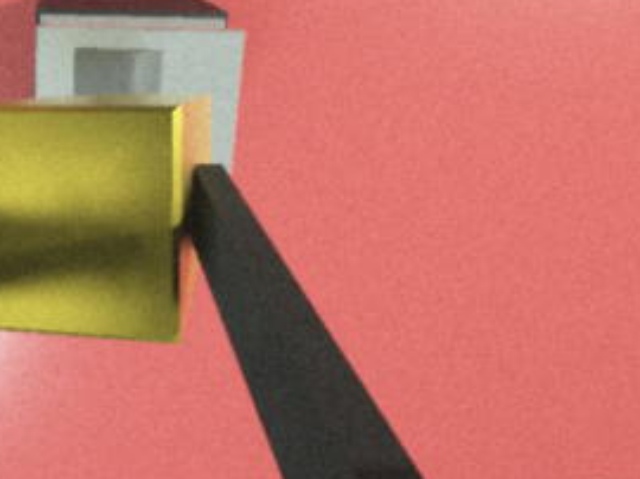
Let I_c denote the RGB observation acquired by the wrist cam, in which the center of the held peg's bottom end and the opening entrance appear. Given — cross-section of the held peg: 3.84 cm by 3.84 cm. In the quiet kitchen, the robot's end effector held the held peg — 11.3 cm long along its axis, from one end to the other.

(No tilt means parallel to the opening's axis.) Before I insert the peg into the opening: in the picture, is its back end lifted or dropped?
Lifted
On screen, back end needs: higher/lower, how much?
Lower, 12°
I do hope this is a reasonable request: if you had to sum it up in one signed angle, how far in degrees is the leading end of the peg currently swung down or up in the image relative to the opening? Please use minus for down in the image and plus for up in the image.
-12°
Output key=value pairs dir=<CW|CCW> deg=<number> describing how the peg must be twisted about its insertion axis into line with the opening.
dir=CW deg=3
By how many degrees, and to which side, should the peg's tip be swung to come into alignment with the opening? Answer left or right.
14 degrees, left
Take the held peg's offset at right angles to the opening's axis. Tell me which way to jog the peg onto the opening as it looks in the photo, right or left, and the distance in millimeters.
Left, 4.1 millimeters
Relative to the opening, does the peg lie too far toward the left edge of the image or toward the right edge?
It lies too far toward the right edge.
